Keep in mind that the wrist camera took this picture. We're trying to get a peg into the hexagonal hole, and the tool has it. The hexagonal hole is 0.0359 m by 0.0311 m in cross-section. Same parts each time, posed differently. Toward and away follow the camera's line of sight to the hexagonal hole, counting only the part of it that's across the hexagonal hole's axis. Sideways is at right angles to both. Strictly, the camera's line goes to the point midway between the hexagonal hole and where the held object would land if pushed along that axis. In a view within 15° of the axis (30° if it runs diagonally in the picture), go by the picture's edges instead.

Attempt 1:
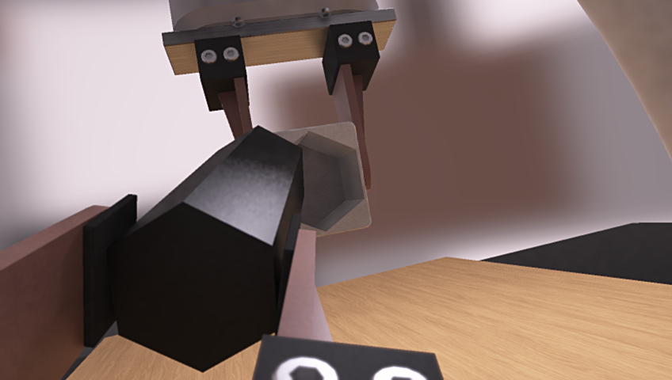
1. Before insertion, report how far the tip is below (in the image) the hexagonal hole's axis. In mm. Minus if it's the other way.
-2.3

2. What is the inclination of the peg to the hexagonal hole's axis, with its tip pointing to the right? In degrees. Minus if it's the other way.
9.0

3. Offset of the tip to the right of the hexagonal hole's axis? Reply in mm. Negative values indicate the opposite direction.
-19.4
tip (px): (261, 173)
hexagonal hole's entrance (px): (317, 181)
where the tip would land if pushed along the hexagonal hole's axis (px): (261, 174)
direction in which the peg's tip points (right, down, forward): [-0.01, -0.27, 0.96]

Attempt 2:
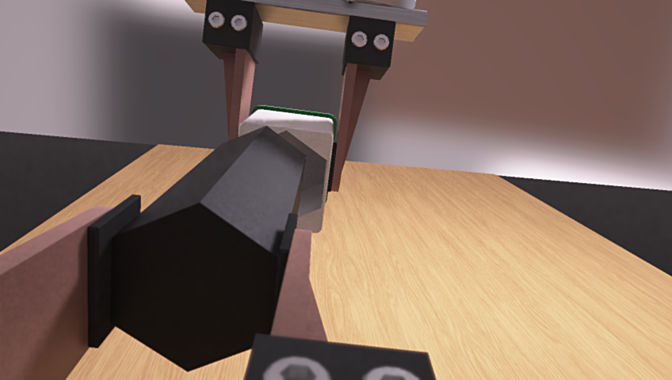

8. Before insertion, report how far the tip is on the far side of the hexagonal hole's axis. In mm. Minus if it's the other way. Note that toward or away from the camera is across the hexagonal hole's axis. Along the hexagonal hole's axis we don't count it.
-2.6

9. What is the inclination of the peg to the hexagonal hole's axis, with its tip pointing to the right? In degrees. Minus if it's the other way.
0.0

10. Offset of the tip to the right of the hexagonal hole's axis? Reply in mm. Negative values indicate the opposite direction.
-7.1
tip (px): (261, 173)
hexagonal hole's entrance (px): (281, 179)
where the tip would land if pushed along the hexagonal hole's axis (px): (266, 164)
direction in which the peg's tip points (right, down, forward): [-0.01, -0.27, 0.96]

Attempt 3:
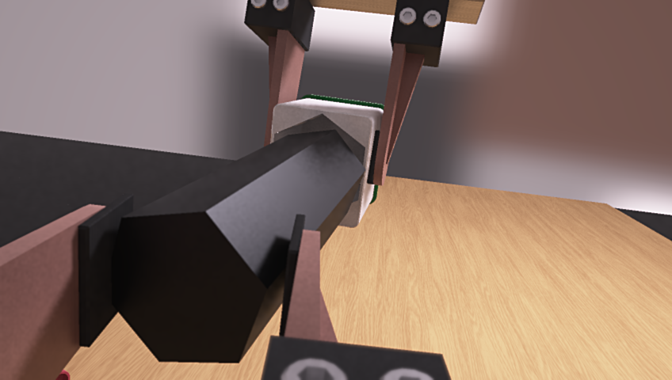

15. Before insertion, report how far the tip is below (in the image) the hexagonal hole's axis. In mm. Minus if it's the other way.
1.7

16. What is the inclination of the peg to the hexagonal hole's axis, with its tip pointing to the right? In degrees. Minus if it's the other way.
2.9

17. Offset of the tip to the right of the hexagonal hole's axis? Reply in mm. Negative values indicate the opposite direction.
1.4
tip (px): (318, 173)
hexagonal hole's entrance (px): (316, 167)
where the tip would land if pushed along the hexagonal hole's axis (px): (320, 172)
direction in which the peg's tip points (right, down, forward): [0.24, -0.27, 0.93]

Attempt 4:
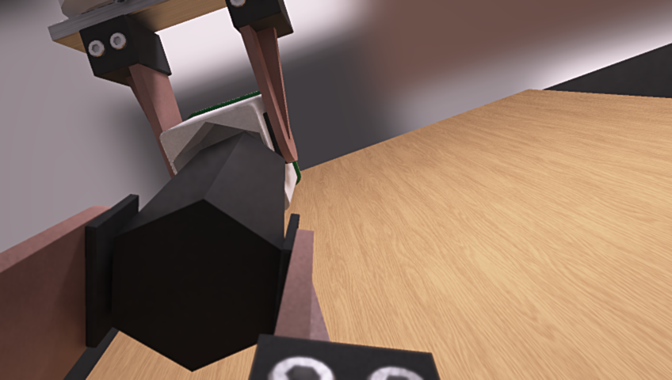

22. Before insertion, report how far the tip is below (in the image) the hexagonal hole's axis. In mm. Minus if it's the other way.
1.6

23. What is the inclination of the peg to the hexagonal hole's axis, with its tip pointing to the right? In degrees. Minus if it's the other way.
-5.1

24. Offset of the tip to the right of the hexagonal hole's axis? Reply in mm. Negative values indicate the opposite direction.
5.5
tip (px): (241, 178)
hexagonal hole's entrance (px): (225, 172)
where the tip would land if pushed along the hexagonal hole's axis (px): (242, 176)
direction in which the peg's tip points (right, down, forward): [-0.10, -0.25, 0.96]

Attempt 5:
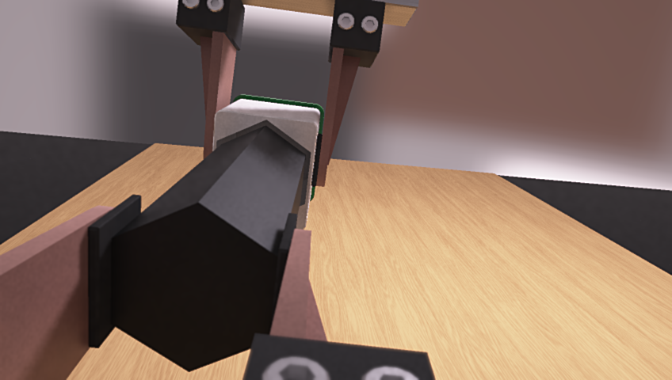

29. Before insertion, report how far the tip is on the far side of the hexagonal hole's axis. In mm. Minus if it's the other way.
0.0

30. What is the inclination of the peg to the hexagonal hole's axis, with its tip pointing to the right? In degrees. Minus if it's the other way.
0.0

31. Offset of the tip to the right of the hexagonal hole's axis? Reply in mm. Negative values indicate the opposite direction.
0.0
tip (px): (261, 173)
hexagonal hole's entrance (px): (261, 173)
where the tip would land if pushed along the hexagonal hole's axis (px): (261, 173)
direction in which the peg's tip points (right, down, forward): [-0.01, -0.27, 0.96]

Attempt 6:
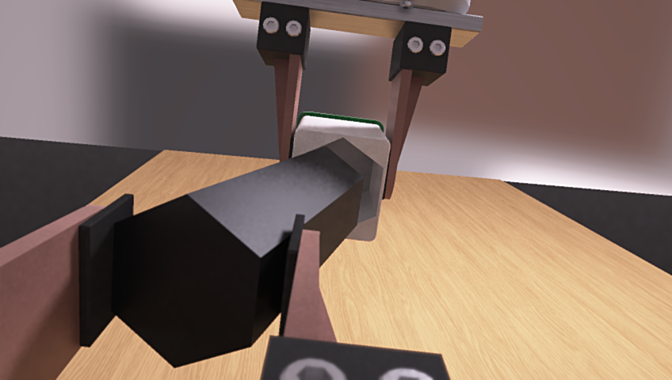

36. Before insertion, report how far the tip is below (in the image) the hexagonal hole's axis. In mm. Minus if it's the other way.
-0.8

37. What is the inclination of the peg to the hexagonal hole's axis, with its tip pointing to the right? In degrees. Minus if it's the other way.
14.9

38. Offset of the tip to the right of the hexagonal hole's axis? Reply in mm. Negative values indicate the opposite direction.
-5.6
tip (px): (319, 193)
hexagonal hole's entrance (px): (336, 187)
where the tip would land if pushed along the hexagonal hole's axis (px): (320, 184)
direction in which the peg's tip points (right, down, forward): [0.25, -0.18, 0.95]

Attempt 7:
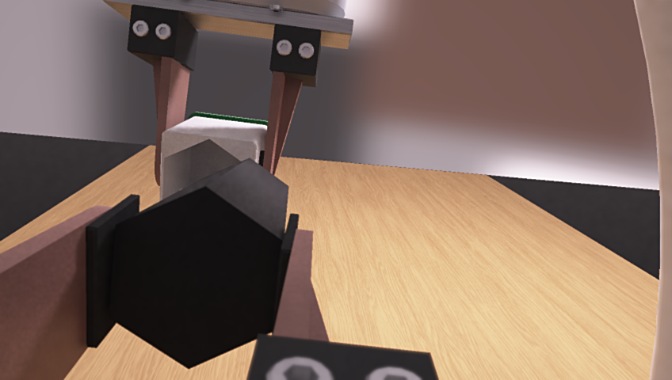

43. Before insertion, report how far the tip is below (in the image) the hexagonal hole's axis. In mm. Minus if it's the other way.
2.4

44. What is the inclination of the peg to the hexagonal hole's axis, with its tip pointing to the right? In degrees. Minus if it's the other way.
-4.5

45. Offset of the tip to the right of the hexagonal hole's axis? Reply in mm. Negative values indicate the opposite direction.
16.2
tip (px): (244, 205)
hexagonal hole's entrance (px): (206, 187)
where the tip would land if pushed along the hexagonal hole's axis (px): (251, 193)
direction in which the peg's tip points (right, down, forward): [-0.08, -0.12, 0.99]

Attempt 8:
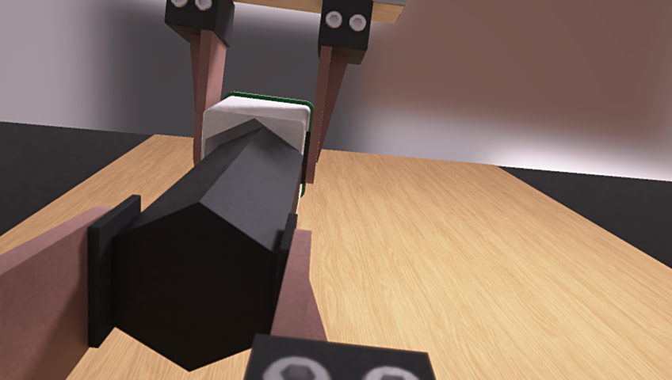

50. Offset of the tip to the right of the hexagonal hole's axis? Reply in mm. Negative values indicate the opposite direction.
3.1
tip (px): (259, 174)
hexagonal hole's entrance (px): (250, 170)
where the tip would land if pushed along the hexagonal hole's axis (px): (260, 172)
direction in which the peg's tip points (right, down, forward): [-0.02, -0.27, 0.96]
